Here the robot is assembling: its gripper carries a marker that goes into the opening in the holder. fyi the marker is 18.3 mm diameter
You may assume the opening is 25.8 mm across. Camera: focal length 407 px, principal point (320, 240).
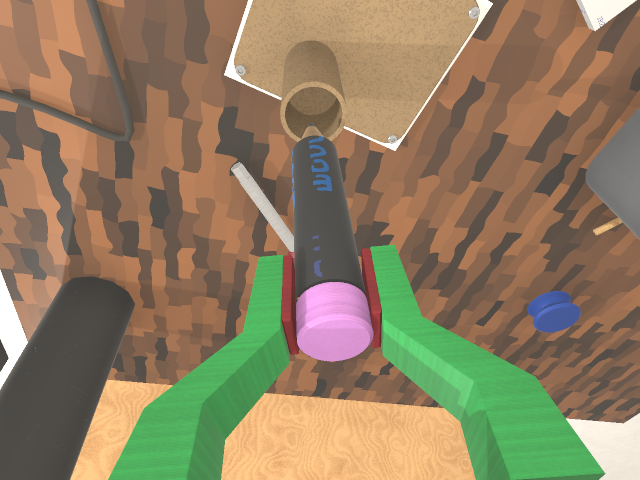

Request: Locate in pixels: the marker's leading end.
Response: (310, 124)
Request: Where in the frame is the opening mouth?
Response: (313, 115)
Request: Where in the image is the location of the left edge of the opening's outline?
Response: (285, 116)
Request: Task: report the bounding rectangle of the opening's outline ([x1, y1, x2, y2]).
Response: [285, 86, 342, 141]
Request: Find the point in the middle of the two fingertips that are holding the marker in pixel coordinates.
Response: (328, 270)
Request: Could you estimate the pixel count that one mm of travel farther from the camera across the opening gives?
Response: 2.1
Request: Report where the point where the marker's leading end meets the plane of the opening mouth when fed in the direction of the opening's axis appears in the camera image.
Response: (310, 123)
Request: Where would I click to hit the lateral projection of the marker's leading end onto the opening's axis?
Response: (313, 116)
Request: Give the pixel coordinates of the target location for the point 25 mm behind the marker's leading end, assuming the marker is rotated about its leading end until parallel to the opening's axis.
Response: (312, 151)
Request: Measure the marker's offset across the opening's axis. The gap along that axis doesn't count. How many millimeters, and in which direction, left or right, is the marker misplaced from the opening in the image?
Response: 1.5 mm, left
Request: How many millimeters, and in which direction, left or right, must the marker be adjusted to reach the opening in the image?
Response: 1.5 mm, right
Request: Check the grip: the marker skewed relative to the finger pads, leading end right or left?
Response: left
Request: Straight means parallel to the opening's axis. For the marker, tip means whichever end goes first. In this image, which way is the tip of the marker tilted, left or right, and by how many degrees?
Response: Left, 2 degrees
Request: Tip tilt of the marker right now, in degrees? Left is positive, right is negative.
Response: +2°
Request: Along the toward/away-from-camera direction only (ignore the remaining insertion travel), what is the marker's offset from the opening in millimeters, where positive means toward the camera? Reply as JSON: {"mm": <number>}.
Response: {"mm": -3.6}
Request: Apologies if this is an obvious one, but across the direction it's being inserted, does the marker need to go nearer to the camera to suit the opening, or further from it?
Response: nearer
